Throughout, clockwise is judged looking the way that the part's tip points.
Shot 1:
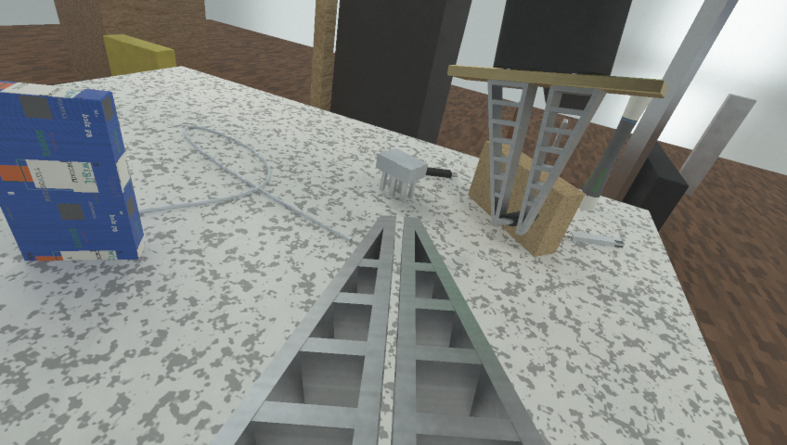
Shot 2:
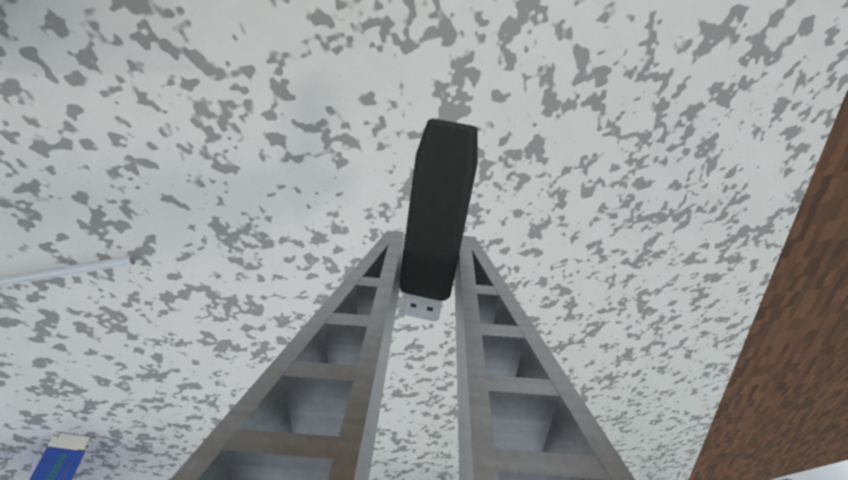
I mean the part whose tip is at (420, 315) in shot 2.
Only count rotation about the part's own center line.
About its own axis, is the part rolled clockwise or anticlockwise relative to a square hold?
Clockwise
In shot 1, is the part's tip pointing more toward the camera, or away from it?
Toward
